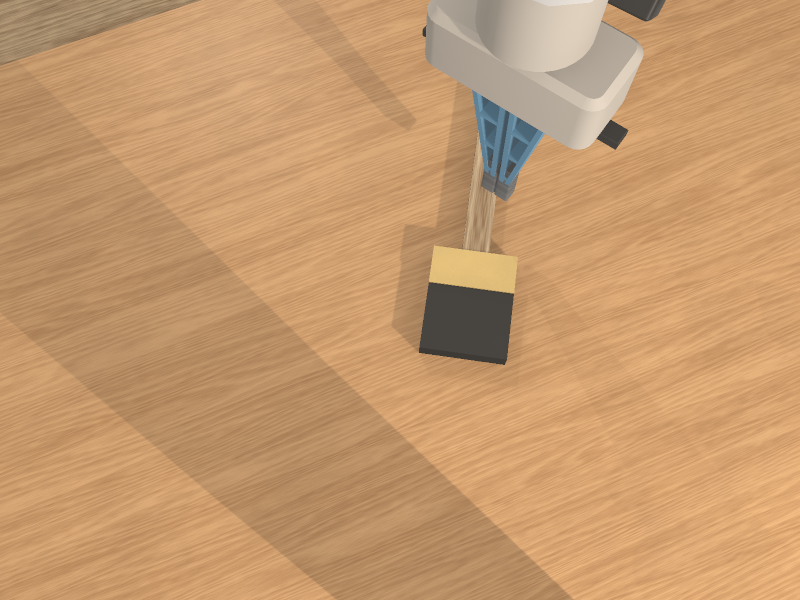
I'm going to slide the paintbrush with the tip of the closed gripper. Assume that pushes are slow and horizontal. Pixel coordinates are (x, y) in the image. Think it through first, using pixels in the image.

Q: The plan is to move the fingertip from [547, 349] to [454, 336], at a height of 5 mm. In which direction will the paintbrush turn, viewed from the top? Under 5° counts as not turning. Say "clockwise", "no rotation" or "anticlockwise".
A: Center of mass: [475, 251]
Looking along the push, its line passes 61 mm left of the center of mass.
Pushing on the left turns it clockwise.
Answer: clockwise
